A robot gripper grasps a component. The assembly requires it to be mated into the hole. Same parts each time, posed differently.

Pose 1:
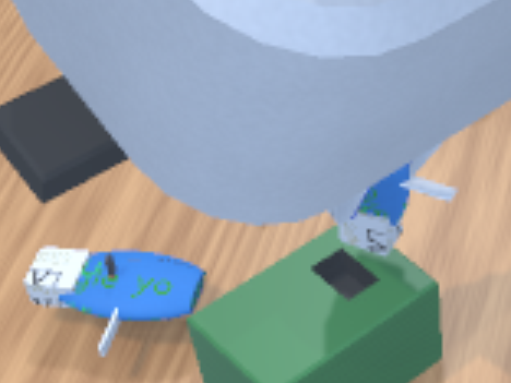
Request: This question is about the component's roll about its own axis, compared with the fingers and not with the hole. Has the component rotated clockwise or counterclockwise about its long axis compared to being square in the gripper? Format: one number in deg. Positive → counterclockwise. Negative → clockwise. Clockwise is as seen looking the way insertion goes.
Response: +23.1

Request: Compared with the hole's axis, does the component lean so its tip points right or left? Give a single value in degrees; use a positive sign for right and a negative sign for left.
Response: -0.5

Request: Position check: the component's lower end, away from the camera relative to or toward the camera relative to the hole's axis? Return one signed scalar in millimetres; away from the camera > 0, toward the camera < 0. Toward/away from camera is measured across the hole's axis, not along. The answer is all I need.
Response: +3.8

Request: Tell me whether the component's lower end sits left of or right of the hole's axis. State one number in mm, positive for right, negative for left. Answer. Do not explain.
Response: +5.4

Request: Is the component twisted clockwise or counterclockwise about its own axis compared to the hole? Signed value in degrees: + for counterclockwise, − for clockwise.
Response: +23.1
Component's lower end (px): (371, 239)
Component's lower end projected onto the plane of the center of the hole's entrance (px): (373, 255)

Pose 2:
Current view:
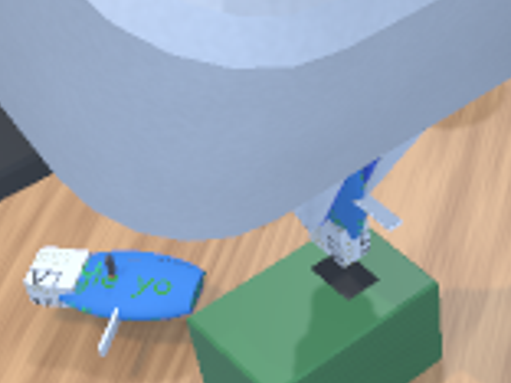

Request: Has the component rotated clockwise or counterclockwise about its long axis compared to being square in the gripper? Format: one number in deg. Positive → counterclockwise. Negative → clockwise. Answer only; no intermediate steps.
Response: 0.0

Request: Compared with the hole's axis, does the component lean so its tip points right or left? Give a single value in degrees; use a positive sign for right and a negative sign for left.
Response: 0.0

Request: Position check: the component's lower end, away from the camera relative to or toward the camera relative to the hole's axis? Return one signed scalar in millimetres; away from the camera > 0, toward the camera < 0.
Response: +0.6

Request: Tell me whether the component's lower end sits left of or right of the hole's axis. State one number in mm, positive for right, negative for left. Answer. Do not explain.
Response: -0.1

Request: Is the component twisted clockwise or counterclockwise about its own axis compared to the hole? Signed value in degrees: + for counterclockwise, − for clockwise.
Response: 0.0
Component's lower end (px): (340, 247)
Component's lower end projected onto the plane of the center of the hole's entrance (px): (343, 271)

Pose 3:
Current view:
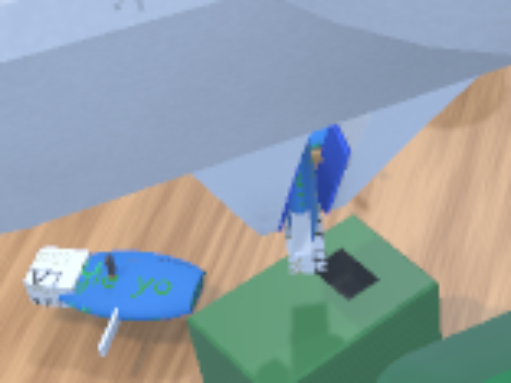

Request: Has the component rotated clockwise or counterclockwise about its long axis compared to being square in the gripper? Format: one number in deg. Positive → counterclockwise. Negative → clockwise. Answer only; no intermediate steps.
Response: -21.8

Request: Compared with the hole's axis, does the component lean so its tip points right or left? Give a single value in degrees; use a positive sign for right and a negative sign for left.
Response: -1.1

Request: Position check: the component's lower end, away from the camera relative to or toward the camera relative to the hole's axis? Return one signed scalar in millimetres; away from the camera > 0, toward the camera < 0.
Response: -2.5

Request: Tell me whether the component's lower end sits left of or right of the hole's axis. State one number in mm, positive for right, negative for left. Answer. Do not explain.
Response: -5.8

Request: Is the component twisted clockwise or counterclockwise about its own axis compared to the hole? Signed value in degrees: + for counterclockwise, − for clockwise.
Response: -35.5
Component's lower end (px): (307, 255)
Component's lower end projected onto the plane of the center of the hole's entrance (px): (313, 289)

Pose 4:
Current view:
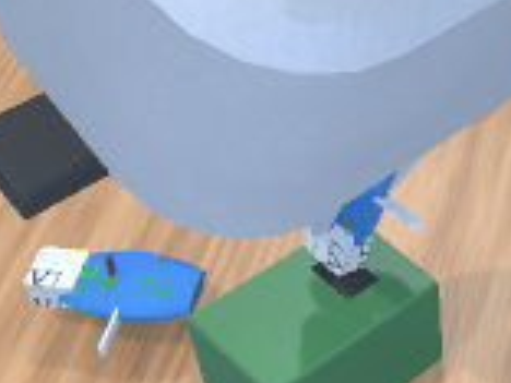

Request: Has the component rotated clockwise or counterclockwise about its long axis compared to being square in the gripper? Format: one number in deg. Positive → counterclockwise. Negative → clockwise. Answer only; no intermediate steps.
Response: -0.1

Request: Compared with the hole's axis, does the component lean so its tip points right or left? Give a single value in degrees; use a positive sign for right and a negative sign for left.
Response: -15.4

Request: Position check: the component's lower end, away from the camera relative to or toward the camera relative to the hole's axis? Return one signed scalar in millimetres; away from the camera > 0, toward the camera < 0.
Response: +0.6

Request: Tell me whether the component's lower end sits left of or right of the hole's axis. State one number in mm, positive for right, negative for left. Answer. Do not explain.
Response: -1.5

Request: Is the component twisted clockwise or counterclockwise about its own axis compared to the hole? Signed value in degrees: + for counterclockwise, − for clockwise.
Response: +0.9
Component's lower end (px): (334, 259)
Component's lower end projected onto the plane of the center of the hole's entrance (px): (336, 272)

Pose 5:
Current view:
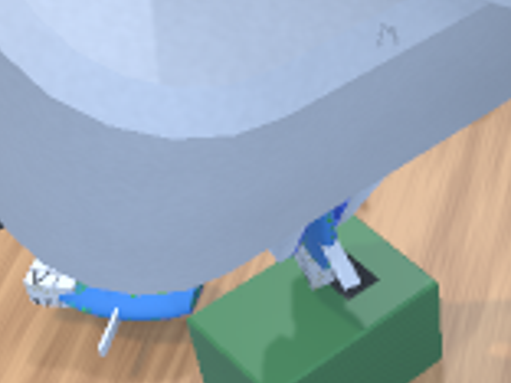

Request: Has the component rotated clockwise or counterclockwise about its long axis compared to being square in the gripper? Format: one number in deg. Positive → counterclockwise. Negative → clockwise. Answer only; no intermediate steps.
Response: -15.0

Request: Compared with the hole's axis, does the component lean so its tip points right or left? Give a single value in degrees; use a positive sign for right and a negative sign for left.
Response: -1.0

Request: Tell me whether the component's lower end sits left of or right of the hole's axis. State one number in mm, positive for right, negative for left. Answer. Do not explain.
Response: -4.5

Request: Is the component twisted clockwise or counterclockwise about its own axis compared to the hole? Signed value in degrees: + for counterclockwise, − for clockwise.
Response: -15.4
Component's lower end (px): (317, 266)
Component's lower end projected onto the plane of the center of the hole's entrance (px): (318, 276)

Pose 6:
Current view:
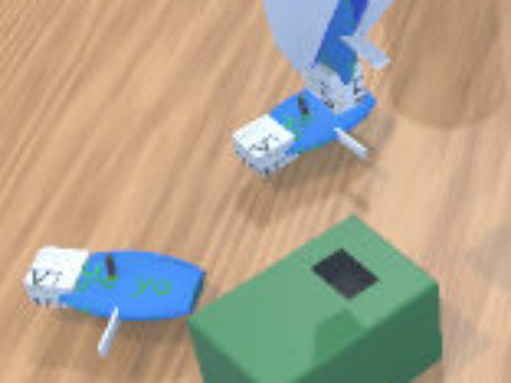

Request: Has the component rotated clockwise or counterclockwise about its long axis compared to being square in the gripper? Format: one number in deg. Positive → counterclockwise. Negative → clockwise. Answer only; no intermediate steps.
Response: -5.4

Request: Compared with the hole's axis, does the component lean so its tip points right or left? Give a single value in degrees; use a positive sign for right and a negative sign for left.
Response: +1.3

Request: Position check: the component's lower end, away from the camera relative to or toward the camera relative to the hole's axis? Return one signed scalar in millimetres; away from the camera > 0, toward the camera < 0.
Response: +12.9

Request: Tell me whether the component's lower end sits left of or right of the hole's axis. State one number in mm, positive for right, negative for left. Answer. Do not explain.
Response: +2.2

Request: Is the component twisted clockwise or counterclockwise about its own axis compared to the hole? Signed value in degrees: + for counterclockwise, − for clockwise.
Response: -5.4
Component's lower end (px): (335, 96)
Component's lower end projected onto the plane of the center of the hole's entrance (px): (350, 221)

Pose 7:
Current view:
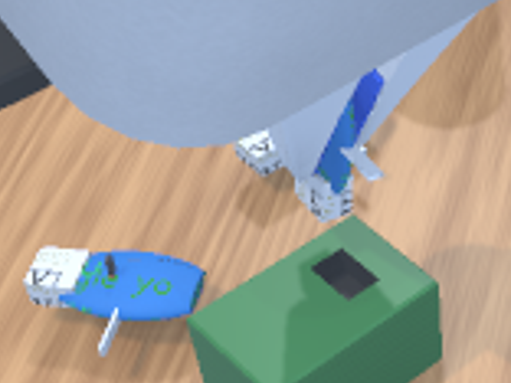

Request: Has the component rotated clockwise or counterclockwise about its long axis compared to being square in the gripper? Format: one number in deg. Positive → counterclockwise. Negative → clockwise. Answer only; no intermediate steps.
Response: -8.5

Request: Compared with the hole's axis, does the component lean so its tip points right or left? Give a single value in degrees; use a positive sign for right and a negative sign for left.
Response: -7.3

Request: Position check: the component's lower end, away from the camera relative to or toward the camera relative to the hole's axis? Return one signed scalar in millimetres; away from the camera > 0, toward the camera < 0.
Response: +8.9

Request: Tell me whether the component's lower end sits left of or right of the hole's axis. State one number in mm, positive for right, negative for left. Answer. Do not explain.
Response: -2.2

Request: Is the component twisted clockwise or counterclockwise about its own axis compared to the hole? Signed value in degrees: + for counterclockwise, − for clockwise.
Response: -8.5
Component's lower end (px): (322, 205)
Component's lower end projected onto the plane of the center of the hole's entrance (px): (327, 239)

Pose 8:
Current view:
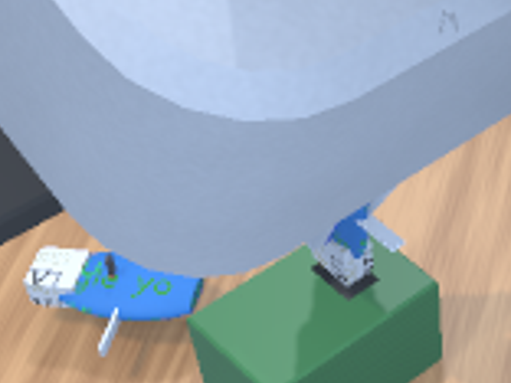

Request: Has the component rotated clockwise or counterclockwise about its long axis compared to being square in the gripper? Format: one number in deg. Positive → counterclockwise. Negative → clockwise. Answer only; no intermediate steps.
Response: 0.0

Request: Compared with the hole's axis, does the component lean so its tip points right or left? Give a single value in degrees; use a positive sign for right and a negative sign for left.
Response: 0.0

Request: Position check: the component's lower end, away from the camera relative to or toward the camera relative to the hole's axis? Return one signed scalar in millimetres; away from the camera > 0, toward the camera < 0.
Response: 0.0

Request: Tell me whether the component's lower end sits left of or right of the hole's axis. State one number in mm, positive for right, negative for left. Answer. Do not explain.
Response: 0.0

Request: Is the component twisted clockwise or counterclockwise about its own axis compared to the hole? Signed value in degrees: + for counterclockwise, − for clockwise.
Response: 0.0
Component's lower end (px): (343, 266)
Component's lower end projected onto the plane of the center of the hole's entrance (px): (344, 273)
